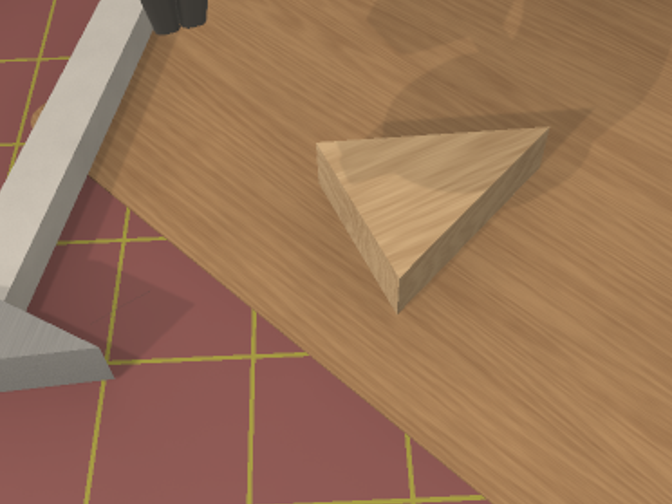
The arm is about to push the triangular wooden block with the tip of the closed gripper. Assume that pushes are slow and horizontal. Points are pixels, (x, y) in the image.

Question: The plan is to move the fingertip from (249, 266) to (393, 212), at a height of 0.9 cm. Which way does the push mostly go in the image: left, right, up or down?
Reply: right

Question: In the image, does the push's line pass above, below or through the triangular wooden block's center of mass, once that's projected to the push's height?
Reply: Through it

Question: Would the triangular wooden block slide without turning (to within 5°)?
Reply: Yes.
